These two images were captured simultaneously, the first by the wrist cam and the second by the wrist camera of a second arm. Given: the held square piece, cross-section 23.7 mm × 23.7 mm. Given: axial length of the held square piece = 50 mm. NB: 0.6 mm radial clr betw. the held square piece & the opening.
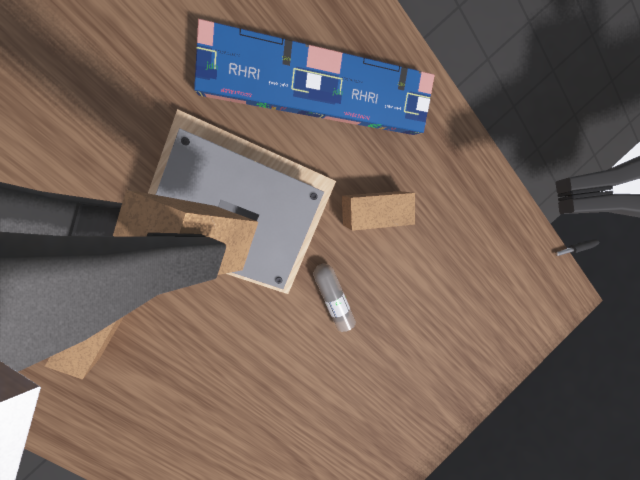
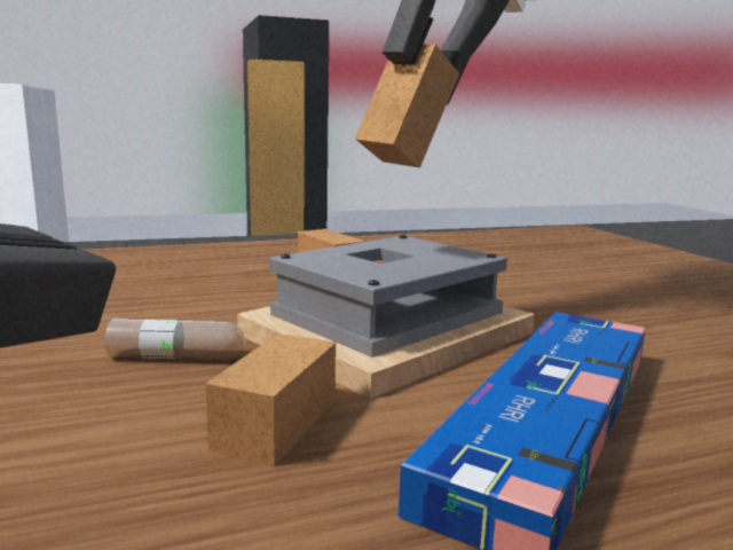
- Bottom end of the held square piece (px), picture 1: (228, 237)
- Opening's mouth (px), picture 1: (233, 225)
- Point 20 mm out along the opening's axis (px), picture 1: (231, 231)
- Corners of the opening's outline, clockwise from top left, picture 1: (220, 199), (259, 214), (245, 250), (206, 236)
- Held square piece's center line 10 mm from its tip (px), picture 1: (216, 237)
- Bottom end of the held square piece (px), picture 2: (387, 153)
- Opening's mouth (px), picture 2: (380, 255)
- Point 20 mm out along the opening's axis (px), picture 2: (381, 214)
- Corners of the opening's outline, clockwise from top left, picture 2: (344, 254), (380, 247), (416, 256), (380, 263)
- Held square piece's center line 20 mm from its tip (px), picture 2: (403, 115)
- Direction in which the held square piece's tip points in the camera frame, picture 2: [-0.38, 0.92, -0.09]
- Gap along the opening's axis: 49.1 mm
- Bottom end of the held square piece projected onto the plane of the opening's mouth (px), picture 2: (383, 256)
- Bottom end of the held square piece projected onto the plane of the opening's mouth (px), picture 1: (234, 221)
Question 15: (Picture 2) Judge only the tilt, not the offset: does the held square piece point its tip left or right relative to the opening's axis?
Left
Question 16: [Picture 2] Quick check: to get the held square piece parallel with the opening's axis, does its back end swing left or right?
Left
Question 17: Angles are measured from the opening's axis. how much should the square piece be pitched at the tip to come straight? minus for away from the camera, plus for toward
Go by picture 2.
-21°
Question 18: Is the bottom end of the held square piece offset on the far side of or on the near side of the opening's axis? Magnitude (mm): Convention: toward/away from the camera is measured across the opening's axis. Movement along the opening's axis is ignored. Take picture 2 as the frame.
1.9 mm to the near side
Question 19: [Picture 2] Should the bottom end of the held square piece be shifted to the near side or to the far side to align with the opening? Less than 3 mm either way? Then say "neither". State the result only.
neither
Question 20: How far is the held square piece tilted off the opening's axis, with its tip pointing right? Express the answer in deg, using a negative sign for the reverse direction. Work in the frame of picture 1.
26
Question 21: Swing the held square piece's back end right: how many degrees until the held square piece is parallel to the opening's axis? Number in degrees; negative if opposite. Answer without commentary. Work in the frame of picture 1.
26
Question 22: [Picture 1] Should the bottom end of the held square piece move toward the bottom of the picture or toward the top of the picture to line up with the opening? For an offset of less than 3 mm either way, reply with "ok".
ok
